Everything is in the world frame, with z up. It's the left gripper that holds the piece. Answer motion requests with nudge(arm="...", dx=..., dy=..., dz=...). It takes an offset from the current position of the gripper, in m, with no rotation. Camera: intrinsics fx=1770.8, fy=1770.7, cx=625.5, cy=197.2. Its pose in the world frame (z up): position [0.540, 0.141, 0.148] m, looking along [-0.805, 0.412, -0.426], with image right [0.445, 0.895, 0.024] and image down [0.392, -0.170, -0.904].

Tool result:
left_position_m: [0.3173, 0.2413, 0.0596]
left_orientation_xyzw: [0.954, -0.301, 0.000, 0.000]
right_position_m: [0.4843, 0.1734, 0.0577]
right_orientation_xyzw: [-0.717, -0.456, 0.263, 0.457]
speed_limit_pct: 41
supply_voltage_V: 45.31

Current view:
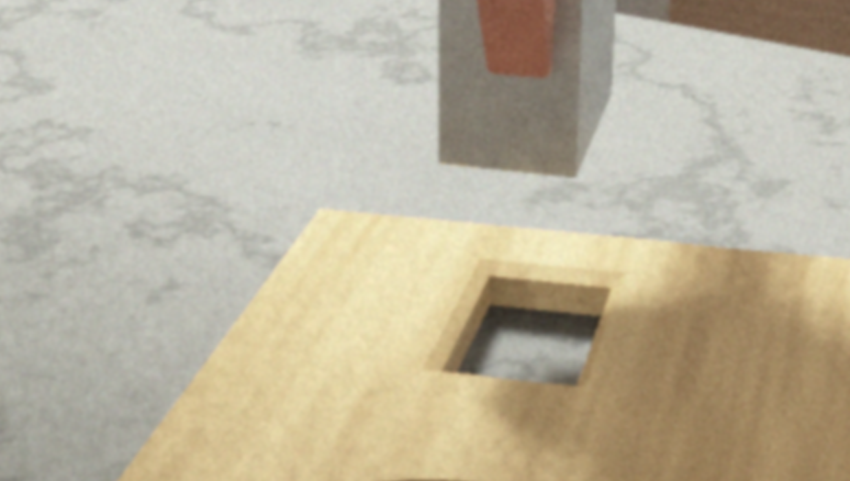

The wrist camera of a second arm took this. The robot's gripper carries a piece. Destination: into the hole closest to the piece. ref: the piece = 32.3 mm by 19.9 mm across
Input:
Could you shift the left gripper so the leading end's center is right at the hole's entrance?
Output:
nudge(arm="left", dx=0.0000, dy=0.0000, dz=-0.0326)
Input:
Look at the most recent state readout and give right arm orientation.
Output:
[-0.717, -0.456, 0.263, 0.457]
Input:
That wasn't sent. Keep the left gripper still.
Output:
nudge(arm="left", dx=0.0000, dy=0.0000, dz=0.0000)
